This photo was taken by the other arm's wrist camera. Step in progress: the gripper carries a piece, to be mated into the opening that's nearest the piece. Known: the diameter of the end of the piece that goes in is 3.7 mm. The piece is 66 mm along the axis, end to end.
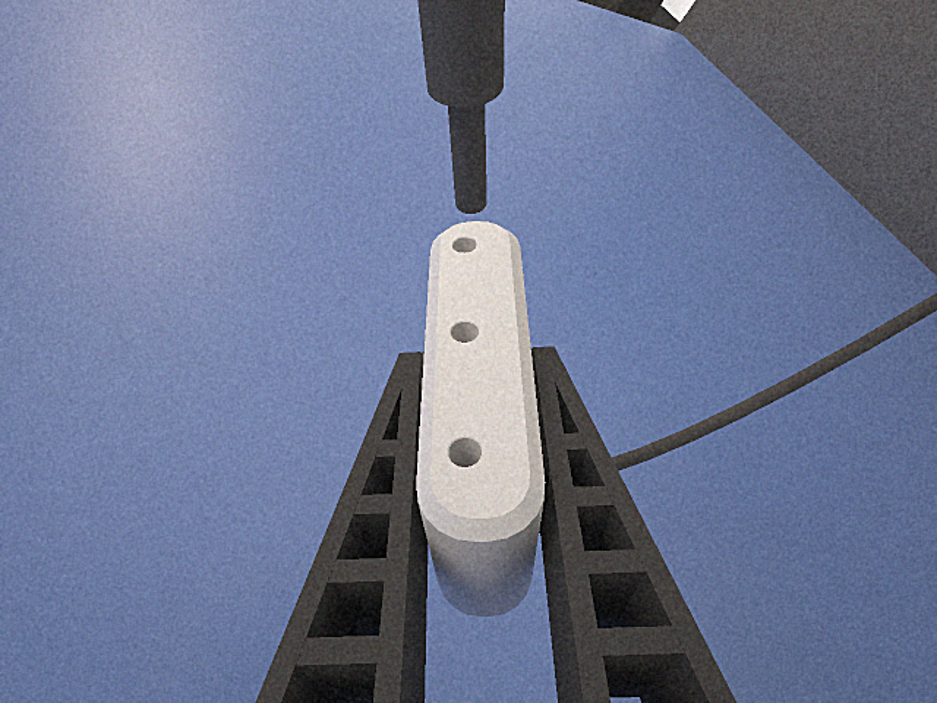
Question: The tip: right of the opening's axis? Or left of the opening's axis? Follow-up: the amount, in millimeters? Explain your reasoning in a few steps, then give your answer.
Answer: Tip at (471, 203), opening at (464, 331)
Gap along the axis ≈ 21.8 mm
Pushed straight in, it lands at (476, 330)
Its miss has a component of 11.6 px right
Scale that way ≈ 6.83 px/mm
Offset = 11.6 / 6.83 = 1.7 mm
Answer: Right, 1.7 mm
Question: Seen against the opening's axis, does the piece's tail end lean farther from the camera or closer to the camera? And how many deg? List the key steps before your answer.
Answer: If it were straight, the piece would be seen about 56° from end-on
It's seen about 49° from end-on
Its tail end leans 56 - 49 = 7° closer to the camera, so its tip points farther from the camera
Answer: Closer, 7°
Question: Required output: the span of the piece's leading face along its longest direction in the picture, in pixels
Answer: 31 px
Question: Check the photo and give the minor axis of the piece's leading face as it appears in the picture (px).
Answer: 21 px
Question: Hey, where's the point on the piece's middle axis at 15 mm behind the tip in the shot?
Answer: (465, 78)
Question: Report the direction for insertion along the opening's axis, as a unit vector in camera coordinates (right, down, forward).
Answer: [0.04, 0.65, 0.76]
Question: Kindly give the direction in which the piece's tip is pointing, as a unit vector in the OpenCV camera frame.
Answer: [0.04, 0.56, 0.82]
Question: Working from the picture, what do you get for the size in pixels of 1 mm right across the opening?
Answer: 6.8
